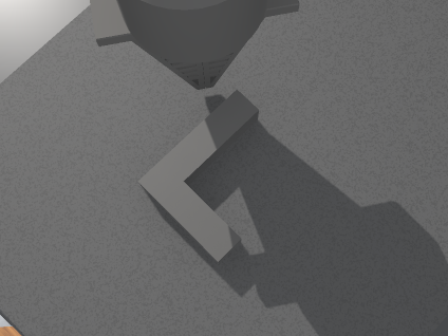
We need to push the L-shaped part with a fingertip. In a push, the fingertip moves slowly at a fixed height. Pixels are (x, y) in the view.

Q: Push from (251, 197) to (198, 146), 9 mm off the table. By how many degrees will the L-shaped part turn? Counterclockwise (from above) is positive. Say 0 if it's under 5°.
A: 13
